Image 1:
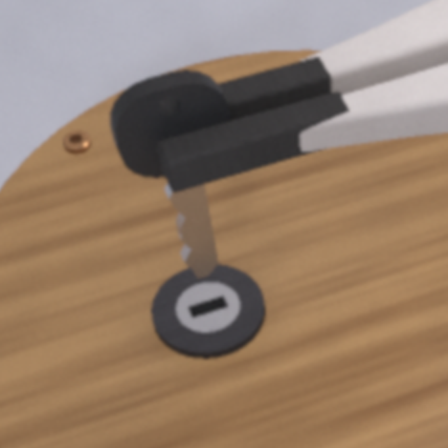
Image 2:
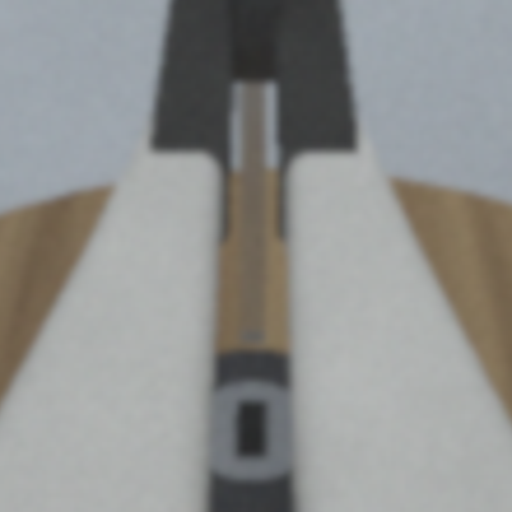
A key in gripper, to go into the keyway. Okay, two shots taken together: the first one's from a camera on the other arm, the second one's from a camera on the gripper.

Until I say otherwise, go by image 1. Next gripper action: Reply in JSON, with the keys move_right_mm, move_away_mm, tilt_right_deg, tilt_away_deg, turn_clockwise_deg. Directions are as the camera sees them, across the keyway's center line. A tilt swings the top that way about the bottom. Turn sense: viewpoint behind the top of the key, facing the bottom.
{"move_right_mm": 0.0, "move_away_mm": 0.1, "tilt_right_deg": 0, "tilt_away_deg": 0, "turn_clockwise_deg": 0}
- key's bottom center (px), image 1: (201, 272)
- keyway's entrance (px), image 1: (208, 307)
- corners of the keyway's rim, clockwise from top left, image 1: (187, 306), (223, 295), (228, 307), (192, 318)
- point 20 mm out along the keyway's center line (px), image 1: (195, 245)
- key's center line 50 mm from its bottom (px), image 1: (164, 89)
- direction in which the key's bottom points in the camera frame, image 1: [-0.05, 0.56, 0.83]
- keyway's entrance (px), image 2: (251, 429)
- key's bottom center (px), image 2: (252, 333)
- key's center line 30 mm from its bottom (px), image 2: (254, 71)
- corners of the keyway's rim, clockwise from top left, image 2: (236, 400), (267, 400), (268, 459), (235, 459)
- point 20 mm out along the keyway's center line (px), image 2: (253, 262)
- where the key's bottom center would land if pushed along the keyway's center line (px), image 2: (251, 428)
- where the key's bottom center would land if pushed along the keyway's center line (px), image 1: (208, 307)
